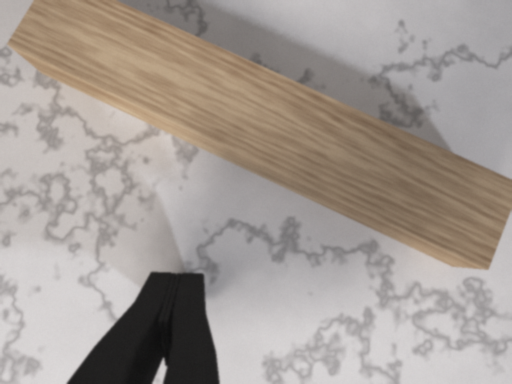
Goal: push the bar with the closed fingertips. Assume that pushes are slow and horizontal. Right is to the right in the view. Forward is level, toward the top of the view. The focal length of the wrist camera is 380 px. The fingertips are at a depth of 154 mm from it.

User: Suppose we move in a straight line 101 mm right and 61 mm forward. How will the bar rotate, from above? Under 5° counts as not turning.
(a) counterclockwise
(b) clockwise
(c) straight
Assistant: a
